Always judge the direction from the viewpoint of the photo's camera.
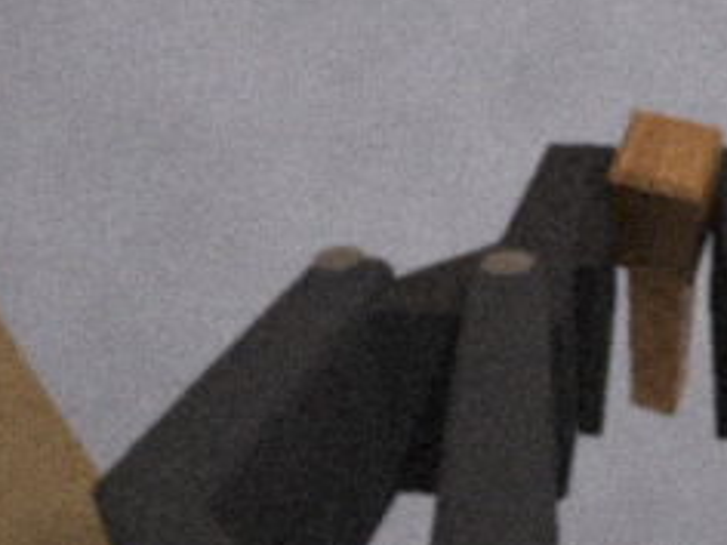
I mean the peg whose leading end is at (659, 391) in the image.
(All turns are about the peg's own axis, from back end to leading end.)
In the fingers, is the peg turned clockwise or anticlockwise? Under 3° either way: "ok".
clockwise

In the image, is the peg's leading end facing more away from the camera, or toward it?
away
